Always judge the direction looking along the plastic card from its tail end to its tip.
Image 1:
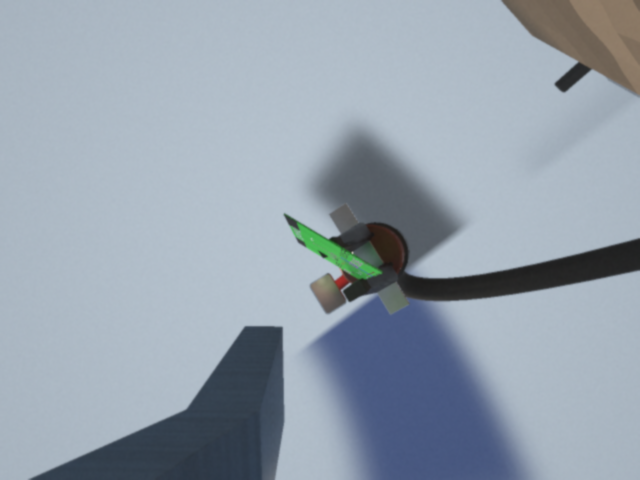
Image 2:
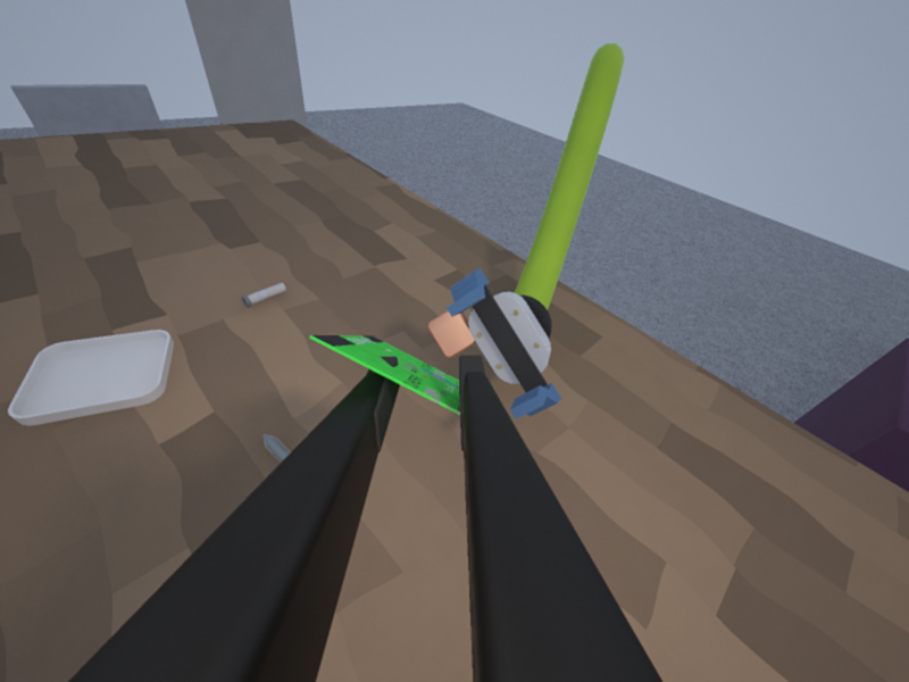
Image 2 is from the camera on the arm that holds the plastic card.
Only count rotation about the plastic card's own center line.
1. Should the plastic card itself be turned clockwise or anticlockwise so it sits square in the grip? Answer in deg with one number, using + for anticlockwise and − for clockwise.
28
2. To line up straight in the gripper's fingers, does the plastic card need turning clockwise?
No
